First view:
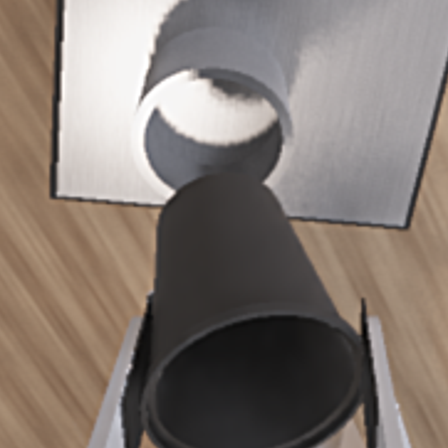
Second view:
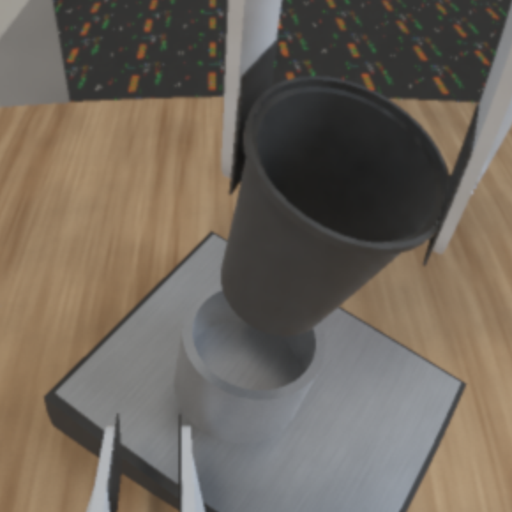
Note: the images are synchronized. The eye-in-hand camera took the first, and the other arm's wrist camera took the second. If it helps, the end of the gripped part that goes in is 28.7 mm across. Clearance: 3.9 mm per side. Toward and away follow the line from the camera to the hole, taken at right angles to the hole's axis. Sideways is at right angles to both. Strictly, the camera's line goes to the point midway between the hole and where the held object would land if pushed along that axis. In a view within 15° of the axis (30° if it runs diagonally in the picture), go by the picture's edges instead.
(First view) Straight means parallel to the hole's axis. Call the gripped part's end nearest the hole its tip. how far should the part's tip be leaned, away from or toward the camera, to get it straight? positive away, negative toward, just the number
+5.0°
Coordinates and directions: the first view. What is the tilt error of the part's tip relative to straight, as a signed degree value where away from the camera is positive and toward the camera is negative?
-5.0°
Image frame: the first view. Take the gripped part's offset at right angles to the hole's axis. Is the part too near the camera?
No
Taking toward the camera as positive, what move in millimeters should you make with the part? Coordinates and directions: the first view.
4.6 mm
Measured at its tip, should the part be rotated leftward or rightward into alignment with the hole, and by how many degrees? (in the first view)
Rightward, 8.6°
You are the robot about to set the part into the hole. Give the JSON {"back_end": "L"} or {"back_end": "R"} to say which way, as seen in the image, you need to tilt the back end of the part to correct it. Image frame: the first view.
{"back_end": "L"}
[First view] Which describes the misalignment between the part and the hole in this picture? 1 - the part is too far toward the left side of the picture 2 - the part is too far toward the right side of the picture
2
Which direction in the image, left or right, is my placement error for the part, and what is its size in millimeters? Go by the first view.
Right, 2.0 mm
